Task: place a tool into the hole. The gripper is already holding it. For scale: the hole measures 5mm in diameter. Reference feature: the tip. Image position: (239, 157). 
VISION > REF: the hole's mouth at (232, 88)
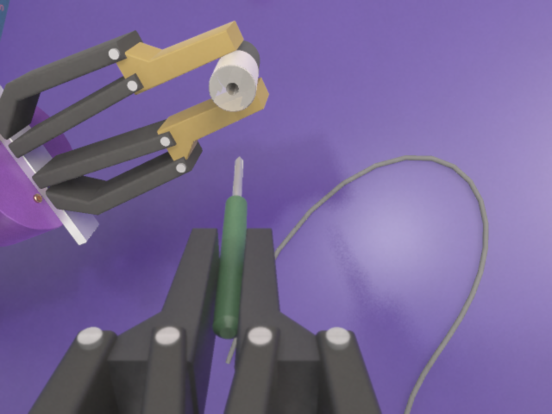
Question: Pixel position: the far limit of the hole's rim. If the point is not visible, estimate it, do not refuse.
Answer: (231, 95)
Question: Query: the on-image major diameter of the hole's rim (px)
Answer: 13
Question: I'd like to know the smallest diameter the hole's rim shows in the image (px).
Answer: 12
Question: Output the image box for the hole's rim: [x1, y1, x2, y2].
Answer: [226, 82, 238, 95]
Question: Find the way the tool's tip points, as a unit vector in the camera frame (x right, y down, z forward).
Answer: [-0.04, -0.49, 0.87]
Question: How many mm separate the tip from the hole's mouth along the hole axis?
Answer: 1.9 mm
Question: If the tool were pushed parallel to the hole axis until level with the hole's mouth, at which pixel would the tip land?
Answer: (239, 155)
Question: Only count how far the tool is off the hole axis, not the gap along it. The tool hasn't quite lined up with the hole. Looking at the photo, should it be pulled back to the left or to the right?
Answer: It should be pulled back to the left.
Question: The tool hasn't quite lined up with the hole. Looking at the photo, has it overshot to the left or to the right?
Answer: It has overshot to the right.
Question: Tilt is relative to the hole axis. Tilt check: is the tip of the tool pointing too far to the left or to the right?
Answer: left
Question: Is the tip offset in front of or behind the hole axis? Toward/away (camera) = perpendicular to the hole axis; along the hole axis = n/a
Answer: behind
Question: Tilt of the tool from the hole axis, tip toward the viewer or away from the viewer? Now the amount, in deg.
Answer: 0°
